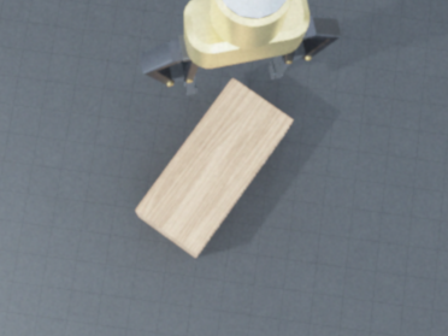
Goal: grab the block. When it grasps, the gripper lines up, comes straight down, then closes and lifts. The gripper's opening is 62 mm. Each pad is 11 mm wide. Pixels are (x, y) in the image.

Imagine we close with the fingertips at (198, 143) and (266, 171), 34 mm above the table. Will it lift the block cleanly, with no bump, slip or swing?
No
